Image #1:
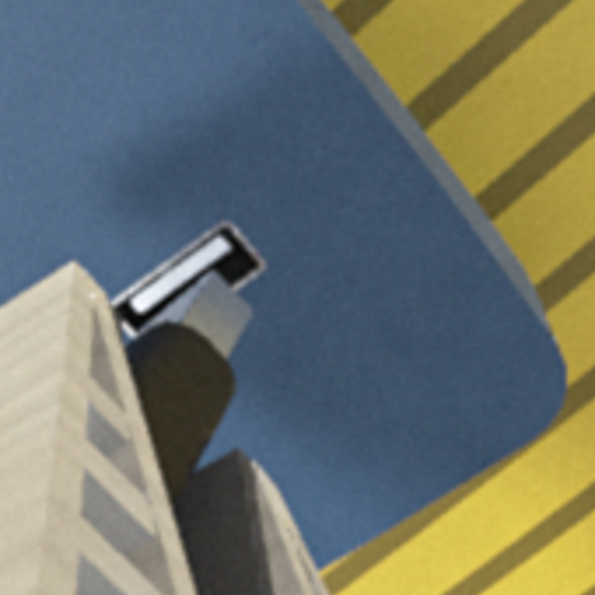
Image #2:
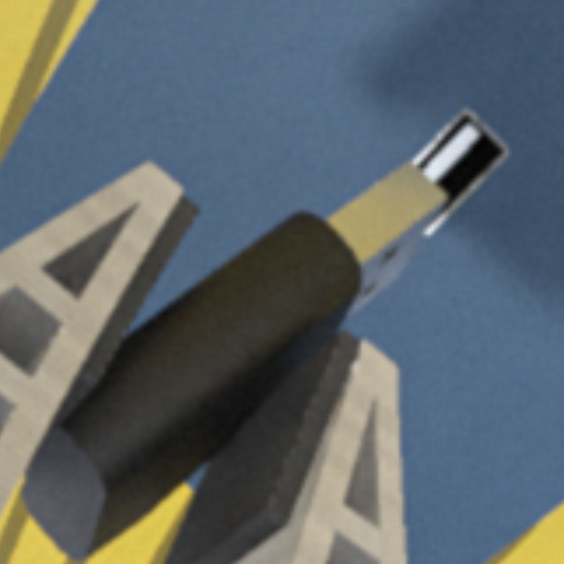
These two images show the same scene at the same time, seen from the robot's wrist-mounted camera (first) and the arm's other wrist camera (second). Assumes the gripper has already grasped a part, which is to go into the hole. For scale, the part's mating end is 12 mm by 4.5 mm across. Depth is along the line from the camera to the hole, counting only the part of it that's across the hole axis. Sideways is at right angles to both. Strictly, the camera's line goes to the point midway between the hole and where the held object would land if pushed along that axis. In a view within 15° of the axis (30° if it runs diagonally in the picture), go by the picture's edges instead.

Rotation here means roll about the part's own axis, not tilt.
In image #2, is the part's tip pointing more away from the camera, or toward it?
Away
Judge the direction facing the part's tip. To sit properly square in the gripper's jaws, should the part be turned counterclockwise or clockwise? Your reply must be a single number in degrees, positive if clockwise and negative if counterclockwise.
-15.5
